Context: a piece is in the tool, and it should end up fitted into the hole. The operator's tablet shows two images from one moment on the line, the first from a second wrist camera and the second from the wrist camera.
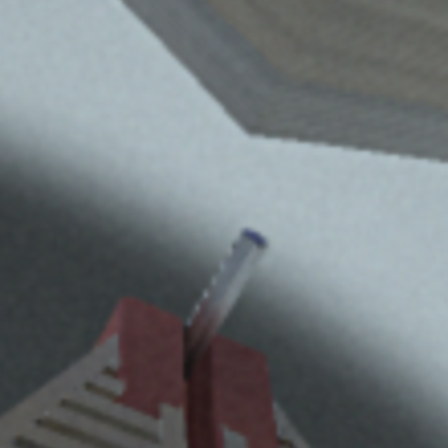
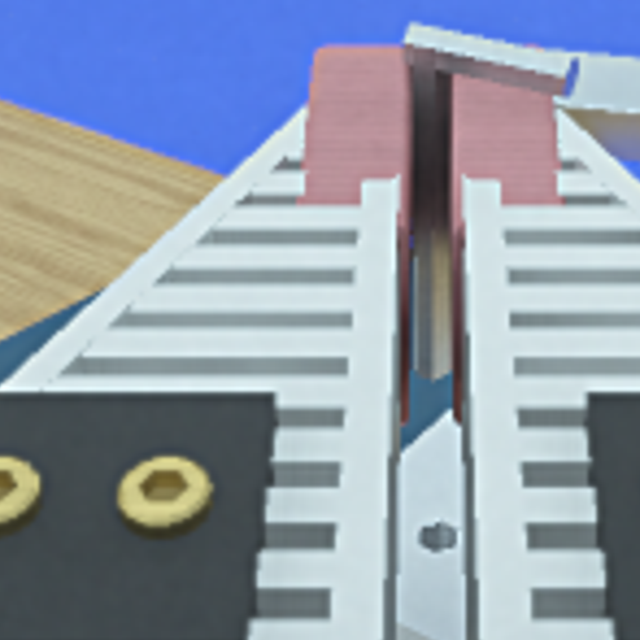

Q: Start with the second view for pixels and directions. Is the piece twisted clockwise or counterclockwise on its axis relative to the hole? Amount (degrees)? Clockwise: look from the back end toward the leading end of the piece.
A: Can't tell exactly from this view: somewhere between 13° clockwise and 27° counterclockwise. A closer look or another angle would help.
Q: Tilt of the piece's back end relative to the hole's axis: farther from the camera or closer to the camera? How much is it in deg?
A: Closer, 6°
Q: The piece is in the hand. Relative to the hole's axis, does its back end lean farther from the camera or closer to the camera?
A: Closer
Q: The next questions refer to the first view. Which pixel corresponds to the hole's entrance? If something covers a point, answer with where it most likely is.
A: (341, 89)
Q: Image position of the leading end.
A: (255, 236)
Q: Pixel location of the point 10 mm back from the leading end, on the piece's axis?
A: (209, 314)
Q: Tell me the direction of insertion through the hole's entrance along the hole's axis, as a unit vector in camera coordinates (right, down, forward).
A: [0.42, -0.69, -0.58]
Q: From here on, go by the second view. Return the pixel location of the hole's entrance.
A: (437, 536)
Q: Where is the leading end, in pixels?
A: (431, 369)
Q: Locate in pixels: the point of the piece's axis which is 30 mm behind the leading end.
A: (431, 57)
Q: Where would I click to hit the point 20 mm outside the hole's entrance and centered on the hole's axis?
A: (434, 349)
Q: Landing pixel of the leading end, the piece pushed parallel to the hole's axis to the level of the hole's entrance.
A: (435, 535)
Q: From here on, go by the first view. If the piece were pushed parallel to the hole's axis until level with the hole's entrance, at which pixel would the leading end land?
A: (343, 90)
